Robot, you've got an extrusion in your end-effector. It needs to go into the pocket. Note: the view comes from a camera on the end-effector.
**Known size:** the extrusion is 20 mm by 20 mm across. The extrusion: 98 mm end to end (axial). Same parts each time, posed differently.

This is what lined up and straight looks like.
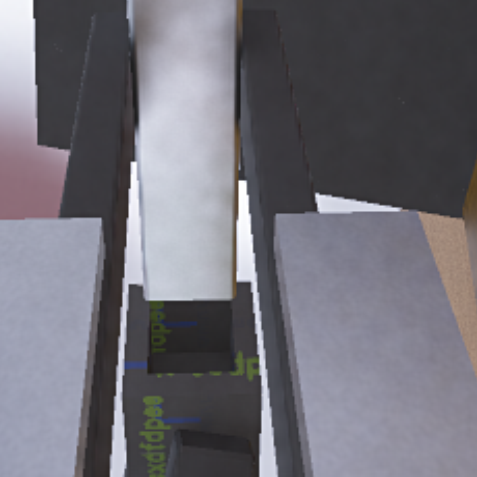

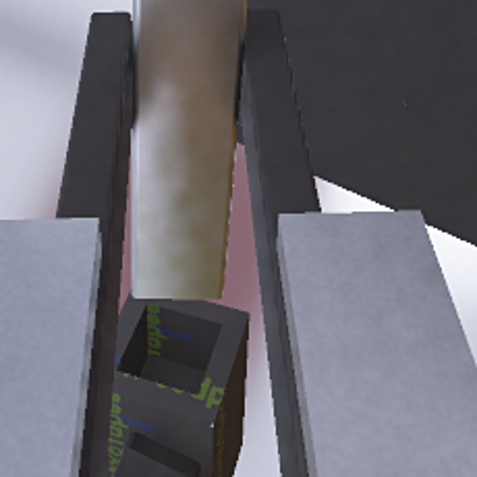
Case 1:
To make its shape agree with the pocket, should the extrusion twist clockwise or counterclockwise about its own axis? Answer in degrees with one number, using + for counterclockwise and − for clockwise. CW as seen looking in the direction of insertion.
-19.5
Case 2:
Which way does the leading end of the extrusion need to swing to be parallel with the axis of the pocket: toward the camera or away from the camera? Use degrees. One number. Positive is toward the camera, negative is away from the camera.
0.3
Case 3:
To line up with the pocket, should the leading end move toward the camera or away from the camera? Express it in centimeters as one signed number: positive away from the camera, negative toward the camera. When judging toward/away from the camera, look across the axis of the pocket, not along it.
0.1
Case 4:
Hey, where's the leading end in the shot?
(177, 262)
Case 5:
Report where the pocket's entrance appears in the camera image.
(170, 346)

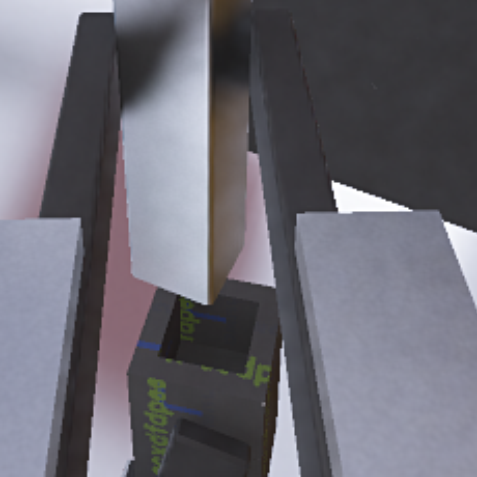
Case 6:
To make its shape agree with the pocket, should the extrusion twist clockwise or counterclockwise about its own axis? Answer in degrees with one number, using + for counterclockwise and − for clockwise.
11.5
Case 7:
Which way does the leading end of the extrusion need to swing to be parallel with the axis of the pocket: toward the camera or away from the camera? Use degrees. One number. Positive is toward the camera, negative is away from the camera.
2.2
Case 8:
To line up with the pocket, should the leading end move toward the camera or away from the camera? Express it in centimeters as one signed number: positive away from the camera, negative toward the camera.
-0.2
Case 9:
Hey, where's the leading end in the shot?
(189, 257)
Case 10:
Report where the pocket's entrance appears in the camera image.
(210, 328)

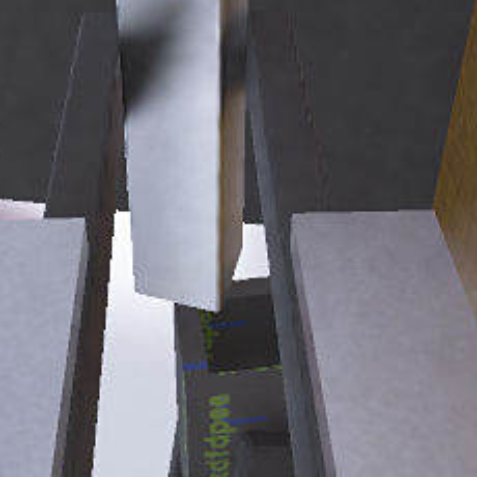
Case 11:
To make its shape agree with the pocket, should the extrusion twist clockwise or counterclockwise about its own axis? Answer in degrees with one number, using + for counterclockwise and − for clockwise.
23.5
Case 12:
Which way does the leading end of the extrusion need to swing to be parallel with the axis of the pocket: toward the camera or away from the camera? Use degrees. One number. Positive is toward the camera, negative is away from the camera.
2.0
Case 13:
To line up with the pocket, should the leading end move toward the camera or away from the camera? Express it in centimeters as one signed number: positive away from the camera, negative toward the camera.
-0.3
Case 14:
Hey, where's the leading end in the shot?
(189, 268)
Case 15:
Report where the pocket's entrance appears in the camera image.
(247, 330)

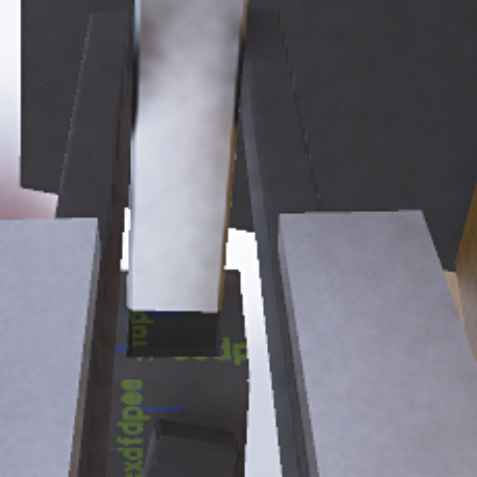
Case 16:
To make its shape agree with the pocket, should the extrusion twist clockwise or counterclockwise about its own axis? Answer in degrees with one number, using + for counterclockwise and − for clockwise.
0.0
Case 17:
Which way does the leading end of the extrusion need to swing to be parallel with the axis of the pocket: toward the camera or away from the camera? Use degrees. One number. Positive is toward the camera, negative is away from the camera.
0.0
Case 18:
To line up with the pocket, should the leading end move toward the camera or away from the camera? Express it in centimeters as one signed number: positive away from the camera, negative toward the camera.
-0.2
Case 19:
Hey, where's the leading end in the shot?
(174, 275)
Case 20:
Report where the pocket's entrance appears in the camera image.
(174, 319)

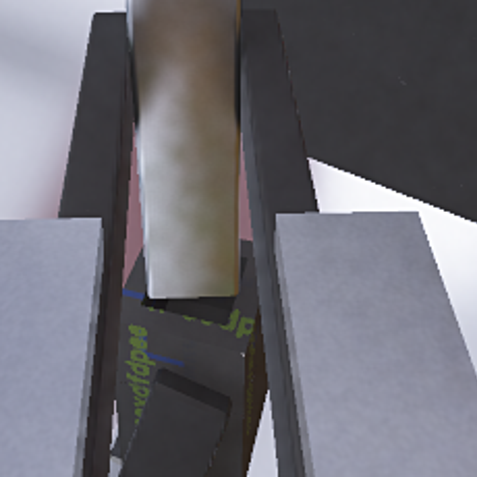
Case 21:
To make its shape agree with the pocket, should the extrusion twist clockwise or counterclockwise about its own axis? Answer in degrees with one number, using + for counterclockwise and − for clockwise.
-18.0
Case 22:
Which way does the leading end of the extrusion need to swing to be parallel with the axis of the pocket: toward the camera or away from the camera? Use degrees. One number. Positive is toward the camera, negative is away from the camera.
1.3
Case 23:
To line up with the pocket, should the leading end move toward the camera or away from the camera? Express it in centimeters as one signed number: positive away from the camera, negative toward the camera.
0.3
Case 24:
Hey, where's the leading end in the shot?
(192, 260)
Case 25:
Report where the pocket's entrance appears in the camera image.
(195, 280)

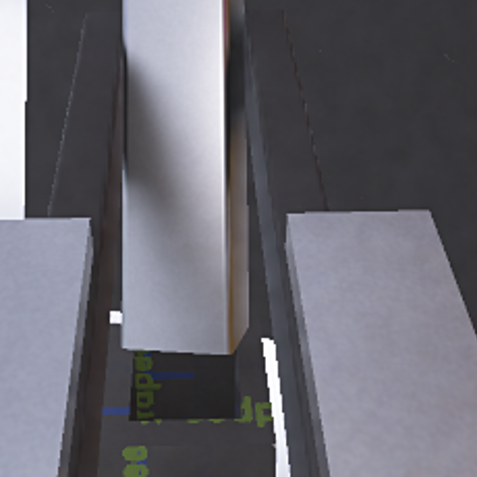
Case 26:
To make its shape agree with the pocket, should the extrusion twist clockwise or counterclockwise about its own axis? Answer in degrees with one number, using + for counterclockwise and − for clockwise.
13.6
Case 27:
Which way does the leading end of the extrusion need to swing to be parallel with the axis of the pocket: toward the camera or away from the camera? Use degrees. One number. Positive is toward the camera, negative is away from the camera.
-24.5
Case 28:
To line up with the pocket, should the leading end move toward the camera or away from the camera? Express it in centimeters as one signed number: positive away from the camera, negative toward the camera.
0.2
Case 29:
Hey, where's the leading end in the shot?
(188, 335)
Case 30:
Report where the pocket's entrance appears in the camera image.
(185, 377)

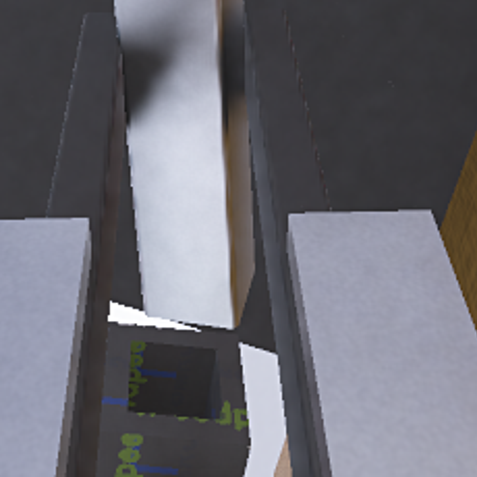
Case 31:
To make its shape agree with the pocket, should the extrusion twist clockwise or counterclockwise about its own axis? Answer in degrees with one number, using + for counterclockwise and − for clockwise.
16.6
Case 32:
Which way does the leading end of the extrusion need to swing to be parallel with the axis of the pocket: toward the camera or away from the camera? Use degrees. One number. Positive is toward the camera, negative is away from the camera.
2.1
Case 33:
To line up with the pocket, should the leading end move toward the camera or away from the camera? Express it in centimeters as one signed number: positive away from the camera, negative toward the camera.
-0.1
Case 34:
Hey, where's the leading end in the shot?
(201, 290)
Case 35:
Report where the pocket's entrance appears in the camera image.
(175, 378)
